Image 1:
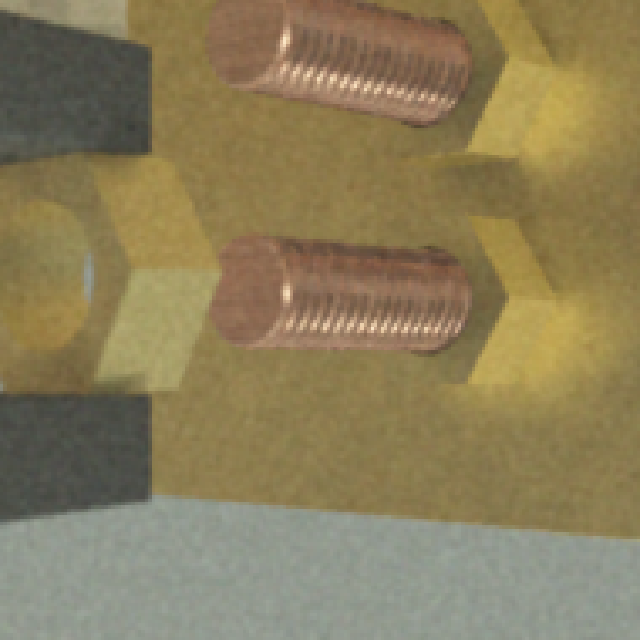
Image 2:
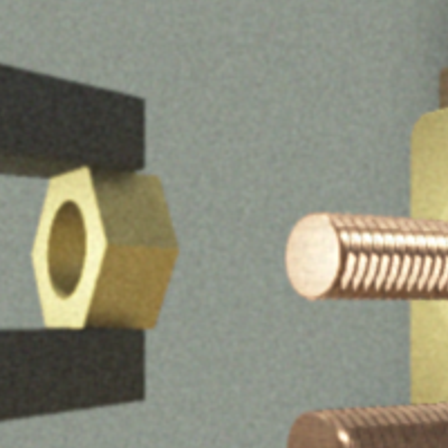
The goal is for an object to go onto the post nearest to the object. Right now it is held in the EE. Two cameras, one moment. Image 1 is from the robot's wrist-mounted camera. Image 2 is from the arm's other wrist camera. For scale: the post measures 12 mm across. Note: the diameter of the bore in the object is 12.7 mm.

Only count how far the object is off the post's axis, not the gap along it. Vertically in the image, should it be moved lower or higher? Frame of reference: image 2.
Higher
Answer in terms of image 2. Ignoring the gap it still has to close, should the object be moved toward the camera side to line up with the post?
Yes
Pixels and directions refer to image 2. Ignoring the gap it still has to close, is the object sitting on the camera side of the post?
No
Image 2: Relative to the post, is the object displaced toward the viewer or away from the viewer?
Away from the viewer
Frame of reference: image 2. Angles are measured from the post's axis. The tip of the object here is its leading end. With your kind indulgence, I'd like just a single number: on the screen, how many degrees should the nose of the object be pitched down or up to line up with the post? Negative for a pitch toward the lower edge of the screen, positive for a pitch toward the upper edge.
+2.1°
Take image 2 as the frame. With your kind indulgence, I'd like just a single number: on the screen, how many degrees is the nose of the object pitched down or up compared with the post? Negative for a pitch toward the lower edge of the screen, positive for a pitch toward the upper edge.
-2.1°
